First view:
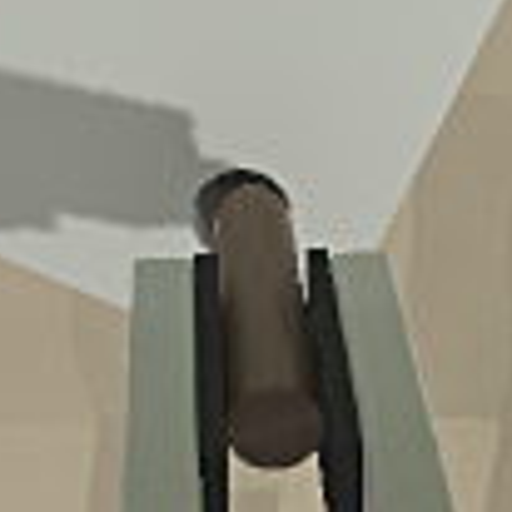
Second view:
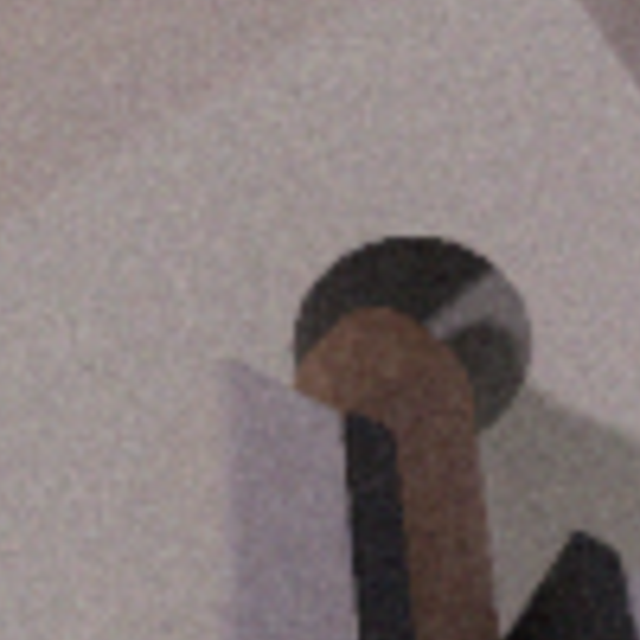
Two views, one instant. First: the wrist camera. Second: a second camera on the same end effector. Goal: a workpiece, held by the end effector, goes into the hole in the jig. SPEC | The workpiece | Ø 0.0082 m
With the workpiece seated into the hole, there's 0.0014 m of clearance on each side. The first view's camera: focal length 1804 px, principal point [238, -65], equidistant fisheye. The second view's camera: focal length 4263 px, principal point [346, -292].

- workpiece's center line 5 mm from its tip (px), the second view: [380, 407]
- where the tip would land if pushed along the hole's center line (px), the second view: [376, 357]
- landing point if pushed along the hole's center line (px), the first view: [251, 204]
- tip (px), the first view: [251, 205]
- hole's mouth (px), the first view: [241, 216]
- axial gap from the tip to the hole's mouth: 0.2 mm
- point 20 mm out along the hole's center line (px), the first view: [248, 288]
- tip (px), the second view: [377, 359]
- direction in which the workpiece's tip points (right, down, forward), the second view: [-0.02, -0.28, 0.96]

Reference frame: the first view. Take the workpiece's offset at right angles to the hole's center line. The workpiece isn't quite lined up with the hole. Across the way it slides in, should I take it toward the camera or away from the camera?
away

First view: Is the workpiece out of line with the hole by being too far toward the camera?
Yes

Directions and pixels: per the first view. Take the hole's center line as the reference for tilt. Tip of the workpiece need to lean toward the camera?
No
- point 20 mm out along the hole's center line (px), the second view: [421, 563]
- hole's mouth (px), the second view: [412, 344]
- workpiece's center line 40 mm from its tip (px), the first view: [269, 380]

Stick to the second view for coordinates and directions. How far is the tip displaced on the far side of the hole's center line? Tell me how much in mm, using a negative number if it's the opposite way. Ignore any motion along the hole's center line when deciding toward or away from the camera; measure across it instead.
+0.6
